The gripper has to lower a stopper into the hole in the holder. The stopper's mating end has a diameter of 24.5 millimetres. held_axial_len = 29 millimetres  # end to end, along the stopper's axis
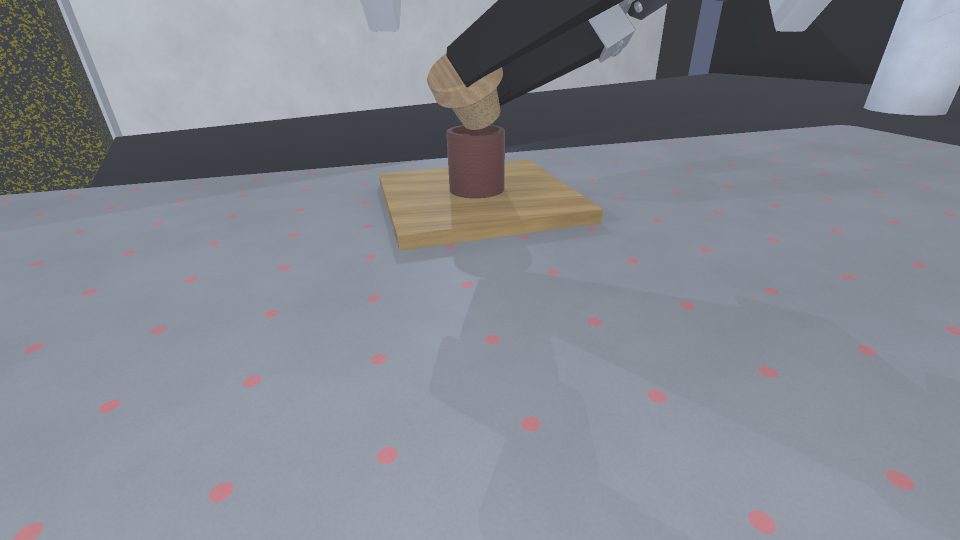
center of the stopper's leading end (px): (481, 116)
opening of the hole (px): (475, 129)
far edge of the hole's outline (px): (475, 125)
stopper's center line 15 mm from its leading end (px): (471, 90)
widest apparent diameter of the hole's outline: 47 px
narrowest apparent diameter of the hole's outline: 10 px
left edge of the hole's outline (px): (451, 130)
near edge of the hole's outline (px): (475, 134)
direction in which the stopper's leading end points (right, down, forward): [0.33, 0.54, 0.78]
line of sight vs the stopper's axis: 56.1°
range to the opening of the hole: 24.5 cm
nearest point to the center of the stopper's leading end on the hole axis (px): (475, 113)
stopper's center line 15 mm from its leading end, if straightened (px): (480, 83)
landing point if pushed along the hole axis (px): (481, 132)
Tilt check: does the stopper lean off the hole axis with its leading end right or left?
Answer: right
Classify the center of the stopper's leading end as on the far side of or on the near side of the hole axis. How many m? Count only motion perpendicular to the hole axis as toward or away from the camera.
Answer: Can't tell exactly from this view: probably between 0.0140 m to the near side and 0.0020 m to the near side. A closer look or another angle would help.
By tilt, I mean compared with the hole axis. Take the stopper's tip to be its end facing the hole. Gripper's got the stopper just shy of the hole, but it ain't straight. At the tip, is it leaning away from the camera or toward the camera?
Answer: Away
